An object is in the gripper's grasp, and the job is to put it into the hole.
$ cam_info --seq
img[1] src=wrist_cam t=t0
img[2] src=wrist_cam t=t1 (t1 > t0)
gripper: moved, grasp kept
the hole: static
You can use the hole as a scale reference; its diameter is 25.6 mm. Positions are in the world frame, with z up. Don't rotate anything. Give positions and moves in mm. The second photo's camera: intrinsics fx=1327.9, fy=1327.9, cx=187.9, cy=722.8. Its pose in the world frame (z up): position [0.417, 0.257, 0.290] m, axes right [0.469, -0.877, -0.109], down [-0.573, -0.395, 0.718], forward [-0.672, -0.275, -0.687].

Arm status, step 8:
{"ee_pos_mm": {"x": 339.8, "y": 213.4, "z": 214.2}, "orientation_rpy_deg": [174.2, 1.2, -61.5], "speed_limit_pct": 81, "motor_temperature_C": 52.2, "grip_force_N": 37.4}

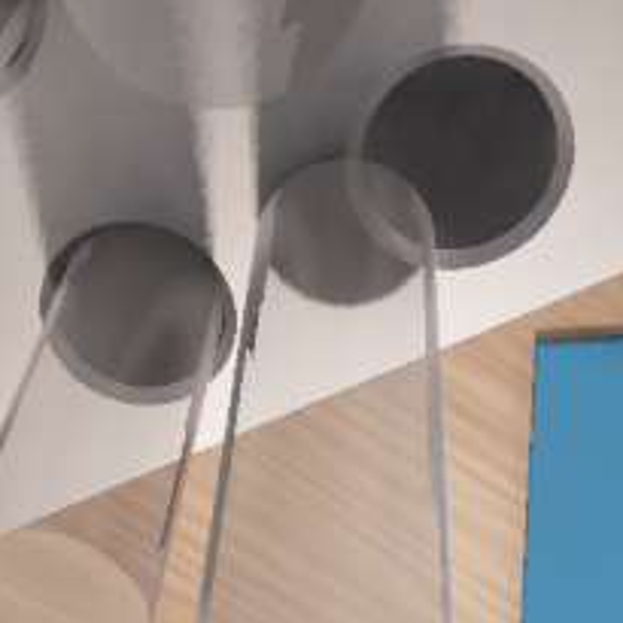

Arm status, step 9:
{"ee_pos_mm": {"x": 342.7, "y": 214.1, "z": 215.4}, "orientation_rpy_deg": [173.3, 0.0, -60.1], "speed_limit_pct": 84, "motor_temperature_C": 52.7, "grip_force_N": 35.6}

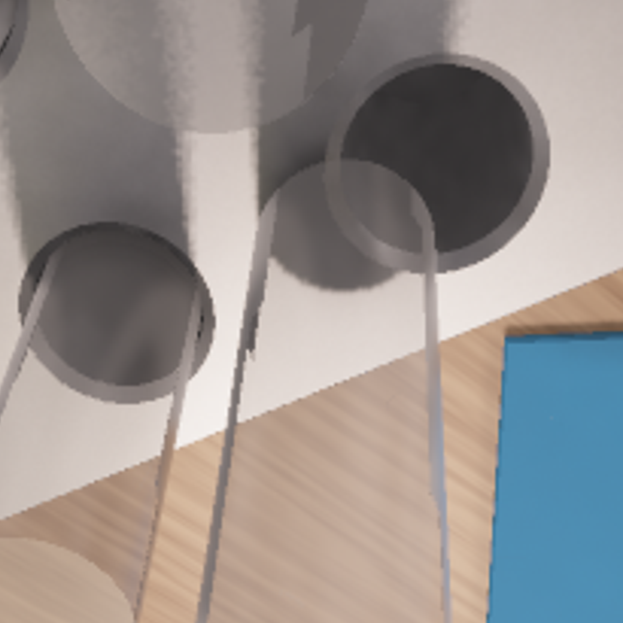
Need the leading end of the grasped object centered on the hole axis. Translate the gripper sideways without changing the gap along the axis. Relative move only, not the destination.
{"x": 13.9, "y": -5.4, "z": 0.0}
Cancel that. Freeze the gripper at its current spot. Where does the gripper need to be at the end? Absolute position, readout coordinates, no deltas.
{"x": 342.7, "y": 214.1, "z": 215.4}
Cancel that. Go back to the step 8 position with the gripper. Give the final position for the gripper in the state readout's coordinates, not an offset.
{"x": 339.8, "y": 213.4, "z": 214.2}
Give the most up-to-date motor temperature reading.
52.7 C
